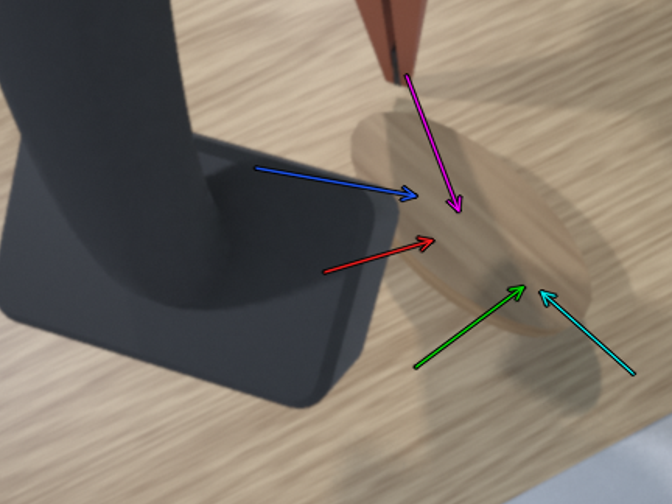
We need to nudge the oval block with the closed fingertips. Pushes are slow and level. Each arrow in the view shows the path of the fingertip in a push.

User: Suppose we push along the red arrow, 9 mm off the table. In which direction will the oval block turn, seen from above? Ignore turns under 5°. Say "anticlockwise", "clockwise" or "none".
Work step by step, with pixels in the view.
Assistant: The push goes from (324, 272) to (431, 240).
In the view, it goes mostly right.
The center of mass is at (466, 226).
The push's line passes through the center of mass.
Pushing right, through the center of mass, slides it with almost no turn.
Answer: none
